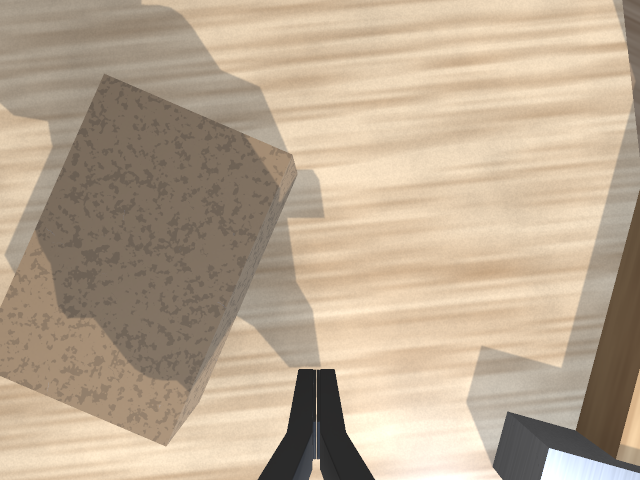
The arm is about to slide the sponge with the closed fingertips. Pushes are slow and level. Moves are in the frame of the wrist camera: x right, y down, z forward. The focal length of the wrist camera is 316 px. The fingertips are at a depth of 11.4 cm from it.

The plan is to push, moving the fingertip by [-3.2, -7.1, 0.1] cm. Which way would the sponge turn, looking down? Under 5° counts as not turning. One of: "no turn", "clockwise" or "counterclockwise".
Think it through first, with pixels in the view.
The push goes from [316, 387] to [227, 189].
In the view, it goes mostly up.
The center of mass is at [157, 257].
The push's line passes right of the center of mass.
Pushing up, right of the center of mass, turns it counterclockwise.
Answer: counterclockwise

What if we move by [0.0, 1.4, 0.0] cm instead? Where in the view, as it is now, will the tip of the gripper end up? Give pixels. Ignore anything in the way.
[316, 424]
